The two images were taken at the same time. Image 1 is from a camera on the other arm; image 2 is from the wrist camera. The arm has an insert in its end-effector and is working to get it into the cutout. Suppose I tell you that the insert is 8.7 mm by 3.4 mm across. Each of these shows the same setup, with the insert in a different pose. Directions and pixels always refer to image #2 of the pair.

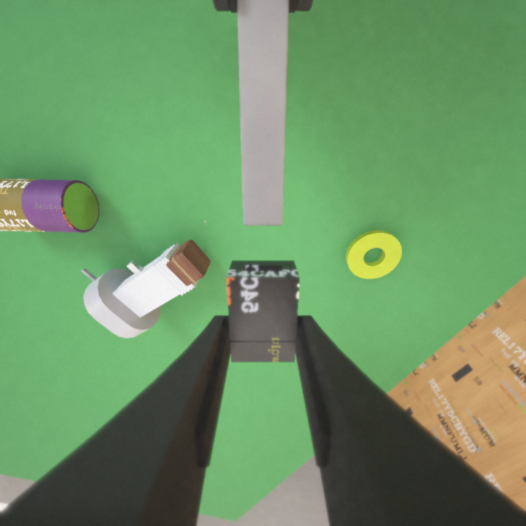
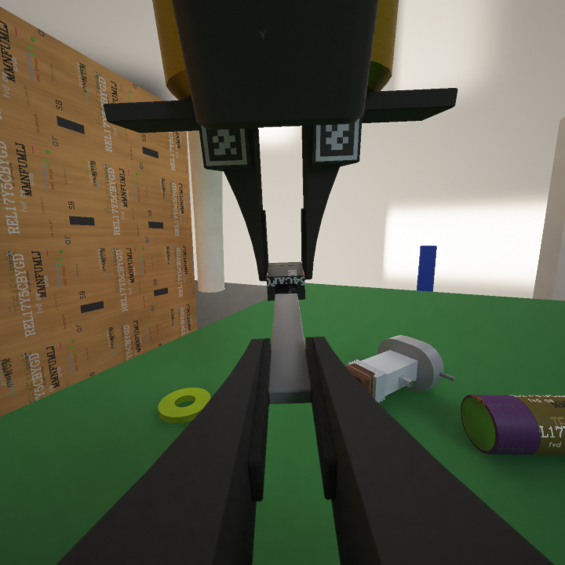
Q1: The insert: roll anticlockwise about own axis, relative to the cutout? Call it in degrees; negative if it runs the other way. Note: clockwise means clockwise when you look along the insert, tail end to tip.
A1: 0
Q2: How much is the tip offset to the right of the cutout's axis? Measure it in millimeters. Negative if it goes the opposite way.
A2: 0.0
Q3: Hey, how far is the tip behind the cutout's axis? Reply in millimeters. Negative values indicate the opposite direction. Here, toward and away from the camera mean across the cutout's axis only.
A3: 0.0
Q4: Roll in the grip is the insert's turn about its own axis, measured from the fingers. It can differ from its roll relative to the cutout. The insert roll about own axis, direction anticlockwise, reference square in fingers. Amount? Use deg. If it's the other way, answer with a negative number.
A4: 0
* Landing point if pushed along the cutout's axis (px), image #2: (286, 288)
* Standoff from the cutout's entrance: 10.7 mm

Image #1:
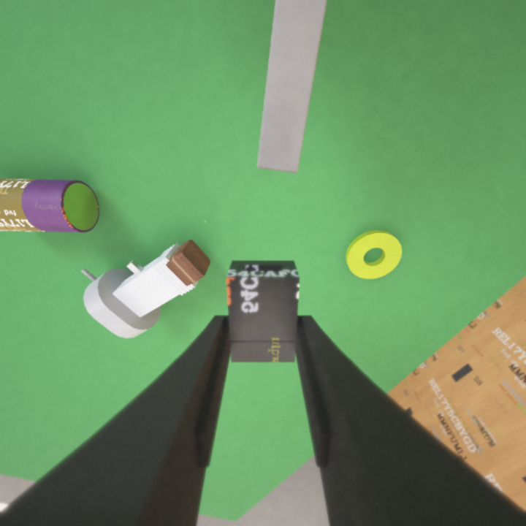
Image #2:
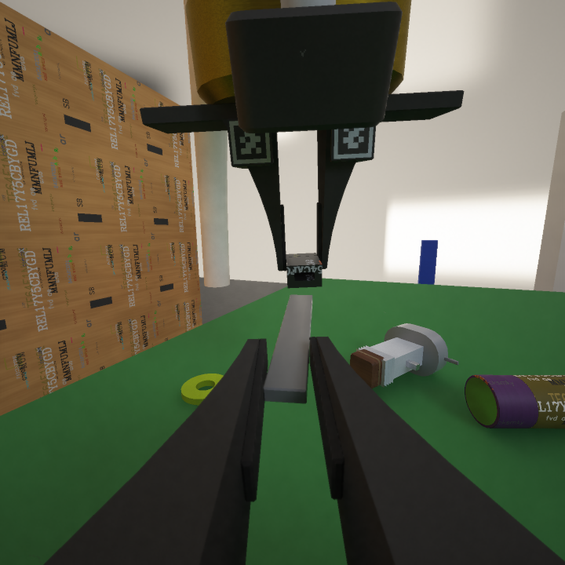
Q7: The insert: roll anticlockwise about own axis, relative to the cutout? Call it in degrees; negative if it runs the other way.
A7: -1
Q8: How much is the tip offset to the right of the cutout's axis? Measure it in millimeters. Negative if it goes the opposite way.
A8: -3.3
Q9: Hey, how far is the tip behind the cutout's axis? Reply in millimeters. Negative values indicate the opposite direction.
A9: 1.2
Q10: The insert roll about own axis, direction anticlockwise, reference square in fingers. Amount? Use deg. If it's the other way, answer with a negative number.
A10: 0
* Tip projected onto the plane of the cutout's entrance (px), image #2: (298, 280)
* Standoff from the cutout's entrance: 22.2 mm
